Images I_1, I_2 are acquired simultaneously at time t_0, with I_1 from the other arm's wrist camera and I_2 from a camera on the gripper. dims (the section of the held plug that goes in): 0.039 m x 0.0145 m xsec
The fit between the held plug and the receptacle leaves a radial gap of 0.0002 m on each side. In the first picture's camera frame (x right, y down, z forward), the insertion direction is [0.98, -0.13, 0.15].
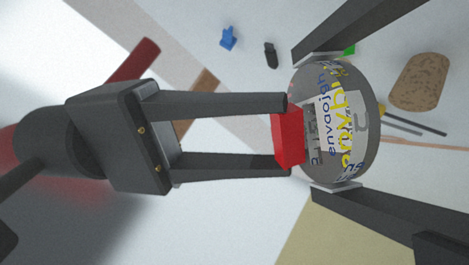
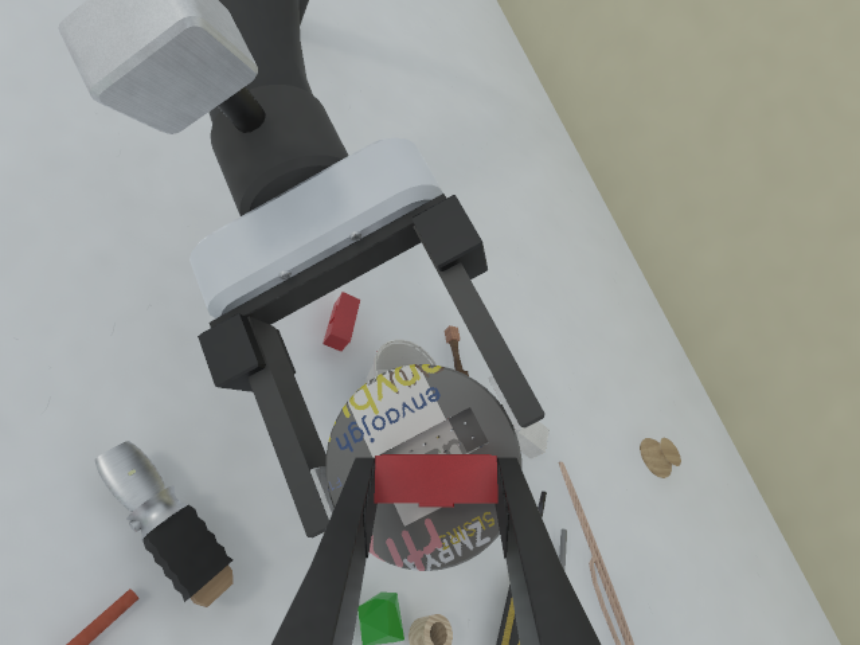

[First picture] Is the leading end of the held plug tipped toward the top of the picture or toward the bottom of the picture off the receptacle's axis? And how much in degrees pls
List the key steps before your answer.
Leading end at [298, 132]
10 mm back along its center line: [284, 137]
If it were straight, that would be at [284, 134]
The difference has a component of 2.4 px toward the bottom of the picture
At about 1.54 px/mm, that's 2.4 / 1.54 = 1.6 mm
Its back end leans asin(1.6 / 10) = 9° that way, so its leading end points toward the top of the picture
Final answer: 9° up
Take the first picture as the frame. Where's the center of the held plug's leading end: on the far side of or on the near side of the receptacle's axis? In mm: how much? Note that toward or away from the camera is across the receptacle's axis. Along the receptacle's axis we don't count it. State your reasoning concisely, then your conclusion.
Leading end at [298, 132], receptacle at [312, 135]
Gap along the axis ≈ 4.8 mm
Pushed straight in, it lands at [305, 131]
Its miss has a component of 6.4 px to the far side
Scale that way ≈ 0.77 px/mm
Offset = 6.4 / 0.77 = 8.3 mm
Final answer: 8.3 mm to the far side
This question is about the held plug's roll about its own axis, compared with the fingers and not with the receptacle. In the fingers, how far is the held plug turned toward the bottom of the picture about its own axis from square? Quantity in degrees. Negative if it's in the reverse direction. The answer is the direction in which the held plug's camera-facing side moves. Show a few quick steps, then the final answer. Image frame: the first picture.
Across its leading end, its midline runs from [296, 105] to [299, 156]
Square in the fingers, that would run from [296, 105] to [299, 156]
So it's rolled about 0°
Final answer: 0
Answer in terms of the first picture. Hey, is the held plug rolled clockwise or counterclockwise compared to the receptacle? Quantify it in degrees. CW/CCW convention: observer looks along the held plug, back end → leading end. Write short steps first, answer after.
Across its leading end, its midline runs from [296, 105] to [299, 156]
Matched to the receptacle, that would run from [290, 104] to [306, 161]
So it's rolled about 27° clockwise
Final answer: 27° clockwise
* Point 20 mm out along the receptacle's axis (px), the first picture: [282, 139]
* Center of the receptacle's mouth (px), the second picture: [433, 448]
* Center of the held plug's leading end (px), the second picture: [436, 474]
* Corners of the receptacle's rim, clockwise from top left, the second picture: [379, 454], [470, 407], [488, 443], [396, 491]
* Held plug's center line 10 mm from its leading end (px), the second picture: [436, 477]
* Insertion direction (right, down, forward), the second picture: [0.14, 0.16, 0.98]
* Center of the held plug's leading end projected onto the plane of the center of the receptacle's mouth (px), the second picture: [437, 472]
